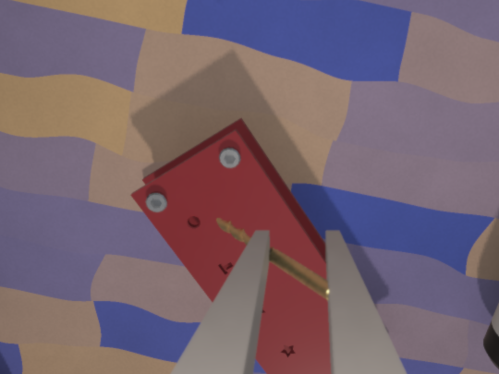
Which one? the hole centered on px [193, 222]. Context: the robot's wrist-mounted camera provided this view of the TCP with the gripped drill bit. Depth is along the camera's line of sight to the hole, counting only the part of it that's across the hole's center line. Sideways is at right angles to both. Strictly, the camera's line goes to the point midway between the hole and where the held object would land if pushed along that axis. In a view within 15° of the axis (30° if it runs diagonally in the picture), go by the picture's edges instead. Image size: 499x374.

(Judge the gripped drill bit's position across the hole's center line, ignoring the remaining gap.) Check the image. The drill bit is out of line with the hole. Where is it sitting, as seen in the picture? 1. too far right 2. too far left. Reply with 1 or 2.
1
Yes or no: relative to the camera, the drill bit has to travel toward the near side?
No
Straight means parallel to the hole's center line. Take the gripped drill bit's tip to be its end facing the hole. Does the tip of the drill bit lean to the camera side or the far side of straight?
It leans to the far side, by 18°.
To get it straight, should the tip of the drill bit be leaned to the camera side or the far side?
Lean it 18° to the camera side.
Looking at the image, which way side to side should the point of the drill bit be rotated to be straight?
Right
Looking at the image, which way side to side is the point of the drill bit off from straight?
Left
